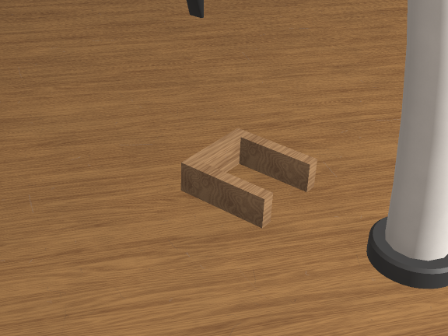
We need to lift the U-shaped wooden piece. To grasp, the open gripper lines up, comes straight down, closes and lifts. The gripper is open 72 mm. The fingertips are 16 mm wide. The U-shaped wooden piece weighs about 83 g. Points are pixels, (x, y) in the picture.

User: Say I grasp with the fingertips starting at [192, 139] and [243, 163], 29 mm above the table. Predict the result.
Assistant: It's held firmly, and lifts cleanly.
